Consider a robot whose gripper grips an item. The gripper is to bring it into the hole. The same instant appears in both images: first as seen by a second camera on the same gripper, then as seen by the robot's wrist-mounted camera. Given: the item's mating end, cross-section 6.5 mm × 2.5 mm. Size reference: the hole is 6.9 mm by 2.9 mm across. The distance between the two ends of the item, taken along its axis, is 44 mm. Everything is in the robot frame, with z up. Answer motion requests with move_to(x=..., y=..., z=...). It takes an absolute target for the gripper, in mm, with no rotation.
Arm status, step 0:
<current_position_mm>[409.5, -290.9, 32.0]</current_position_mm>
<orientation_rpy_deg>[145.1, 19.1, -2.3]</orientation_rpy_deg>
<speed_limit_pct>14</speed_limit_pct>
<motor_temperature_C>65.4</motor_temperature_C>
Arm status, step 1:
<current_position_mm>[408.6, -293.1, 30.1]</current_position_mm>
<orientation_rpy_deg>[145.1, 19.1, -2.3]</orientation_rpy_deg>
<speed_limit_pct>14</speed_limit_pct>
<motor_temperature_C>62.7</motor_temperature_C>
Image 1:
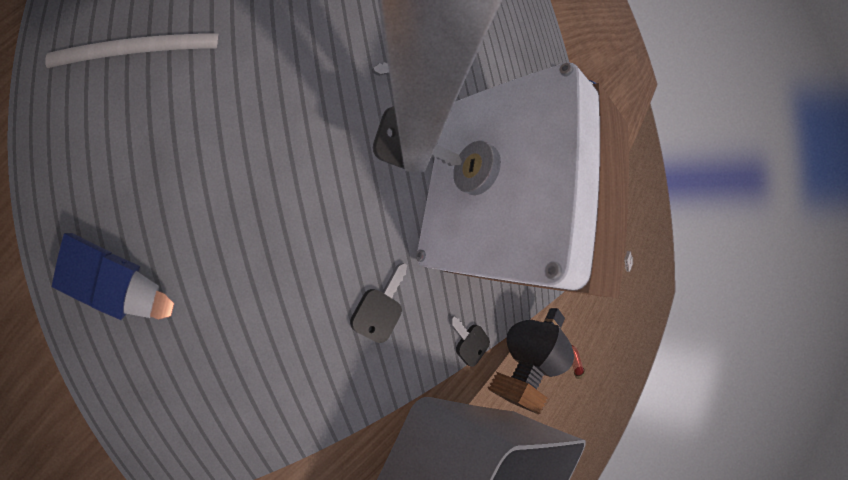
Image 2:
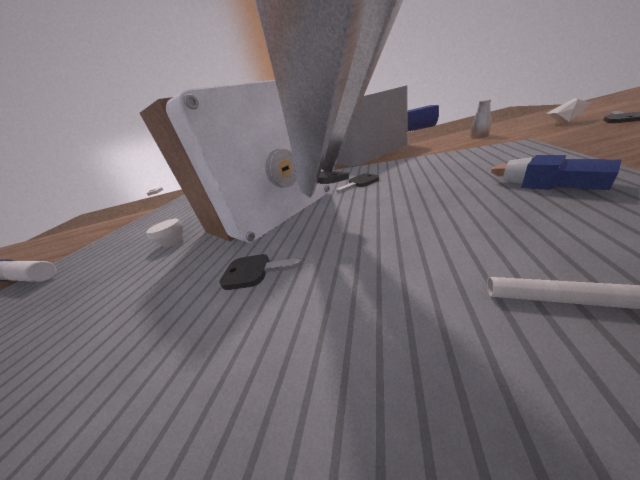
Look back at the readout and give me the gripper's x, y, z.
[408.6, -293.1, 30.1]
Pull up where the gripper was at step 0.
[409.5, -290.9, 32.0]
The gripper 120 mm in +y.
move_to(x=408.6, y=-173.1, z=30.1)
